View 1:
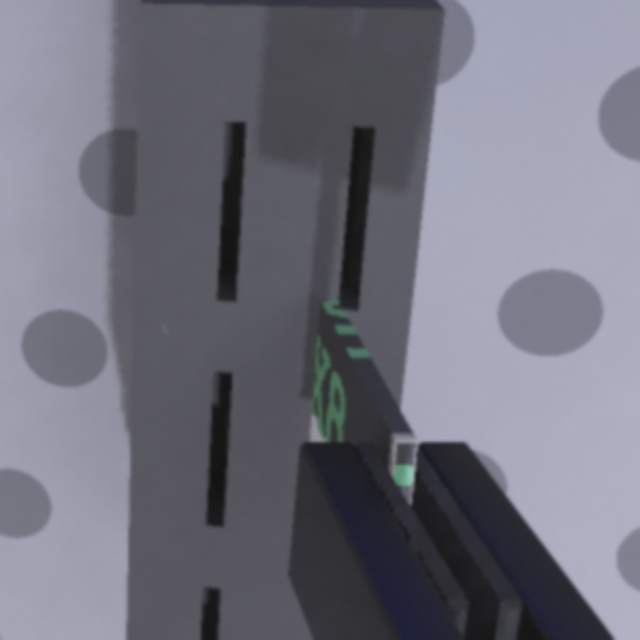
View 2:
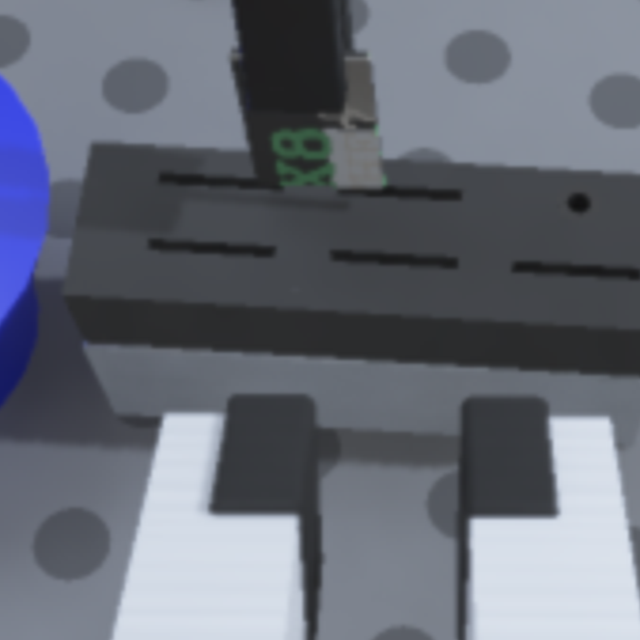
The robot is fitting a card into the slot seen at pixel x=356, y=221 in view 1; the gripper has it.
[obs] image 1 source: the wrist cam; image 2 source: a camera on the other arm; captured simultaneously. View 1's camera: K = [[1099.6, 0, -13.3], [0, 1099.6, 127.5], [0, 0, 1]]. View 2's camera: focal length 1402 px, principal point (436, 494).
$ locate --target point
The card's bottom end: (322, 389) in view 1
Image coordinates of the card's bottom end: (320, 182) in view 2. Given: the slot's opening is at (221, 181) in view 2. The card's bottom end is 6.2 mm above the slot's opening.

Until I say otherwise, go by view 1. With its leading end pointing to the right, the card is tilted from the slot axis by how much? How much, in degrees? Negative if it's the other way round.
-8.1
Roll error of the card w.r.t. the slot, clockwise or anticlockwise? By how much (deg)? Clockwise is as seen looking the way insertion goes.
0.4 deg clockwise
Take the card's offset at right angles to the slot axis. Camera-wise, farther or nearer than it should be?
Farther
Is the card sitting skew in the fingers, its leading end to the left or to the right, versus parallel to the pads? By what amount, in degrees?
4.2 deg right
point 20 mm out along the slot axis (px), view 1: (376, 294)
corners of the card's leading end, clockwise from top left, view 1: (320, 299), (338, 299), (323, 475), (306, 474)
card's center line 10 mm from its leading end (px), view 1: (341, 431)
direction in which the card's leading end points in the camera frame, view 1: [0.07, -0.26, 0.96]
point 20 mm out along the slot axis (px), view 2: (206, 117)
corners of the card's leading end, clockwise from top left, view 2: (258, 176), (384, 180), (383, 188), (257, 185)
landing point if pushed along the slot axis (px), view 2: (322, 201)
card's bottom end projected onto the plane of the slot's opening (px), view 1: (318, 363)
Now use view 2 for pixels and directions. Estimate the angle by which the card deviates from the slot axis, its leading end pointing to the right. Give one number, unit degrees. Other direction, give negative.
1.2
